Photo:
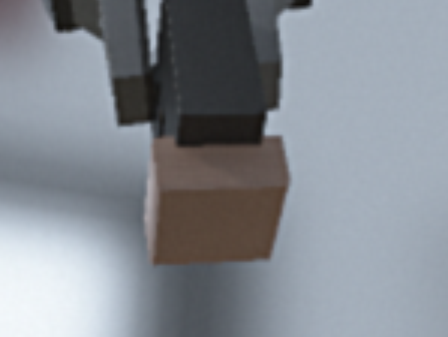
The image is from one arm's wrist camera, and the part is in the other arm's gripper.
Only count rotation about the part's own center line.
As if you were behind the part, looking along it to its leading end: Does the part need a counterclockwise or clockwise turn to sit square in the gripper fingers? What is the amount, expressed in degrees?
clockwise, 6.8°
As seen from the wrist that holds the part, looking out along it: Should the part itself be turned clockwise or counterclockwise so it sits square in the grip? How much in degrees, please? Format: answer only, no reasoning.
clockwise, 6.8°
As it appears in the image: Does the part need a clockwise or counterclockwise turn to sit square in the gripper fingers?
counterclockwise
